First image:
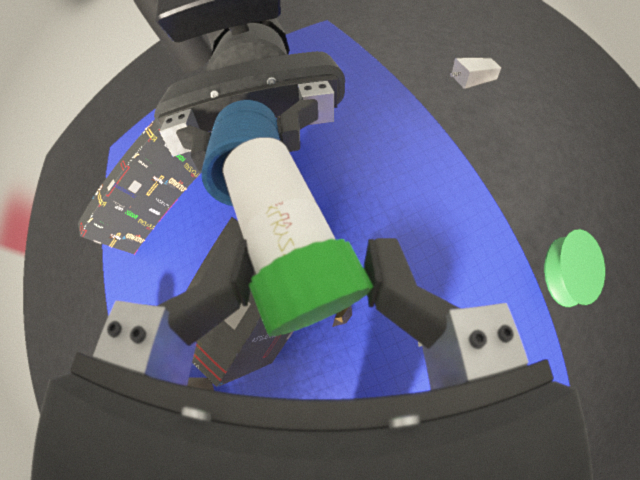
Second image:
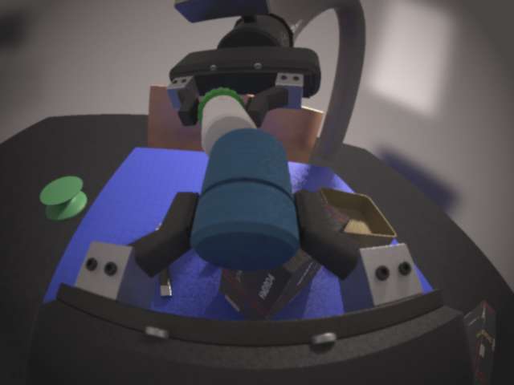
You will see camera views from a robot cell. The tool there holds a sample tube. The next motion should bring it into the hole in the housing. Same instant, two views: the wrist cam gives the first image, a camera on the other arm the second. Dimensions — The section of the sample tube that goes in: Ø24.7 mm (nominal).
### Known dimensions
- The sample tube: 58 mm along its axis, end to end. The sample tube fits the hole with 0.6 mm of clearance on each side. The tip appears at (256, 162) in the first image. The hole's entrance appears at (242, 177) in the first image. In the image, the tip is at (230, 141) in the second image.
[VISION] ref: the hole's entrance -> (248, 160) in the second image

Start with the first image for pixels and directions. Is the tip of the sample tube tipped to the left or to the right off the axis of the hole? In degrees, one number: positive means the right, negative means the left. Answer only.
-16
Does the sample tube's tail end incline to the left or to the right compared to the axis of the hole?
Right
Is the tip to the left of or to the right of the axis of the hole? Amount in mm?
Right, 5.0 mm
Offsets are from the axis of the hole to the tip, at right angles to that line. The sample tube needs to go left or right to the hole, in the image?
Left
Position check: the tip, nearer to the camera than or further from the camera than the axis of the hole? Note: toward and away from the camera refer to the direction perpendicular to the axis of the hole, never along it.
Nearer
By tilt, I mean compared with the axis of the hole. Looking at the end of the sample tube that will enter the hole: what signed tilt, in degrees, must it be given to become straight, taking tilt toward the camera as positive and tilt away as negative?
-8°
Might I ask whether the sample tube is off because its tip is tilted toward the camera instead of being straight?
Yes
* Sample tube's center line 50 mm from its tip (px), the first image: (310, 289)
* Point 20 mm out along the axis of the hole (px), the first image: (241, 213)
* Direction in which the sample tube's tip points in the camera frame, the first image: [-0.41, -0.83, 0.37]
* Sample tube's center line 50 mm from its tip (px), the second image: (222, 112)
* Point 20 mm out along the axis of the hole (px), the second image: (249, 135)
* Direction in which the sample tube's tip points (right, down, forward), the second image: [0.22, 0.59, -0.77]
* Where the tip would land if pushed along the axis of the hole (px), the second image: (229, 146)
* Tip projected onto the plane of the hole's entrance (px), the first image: (256, 157)
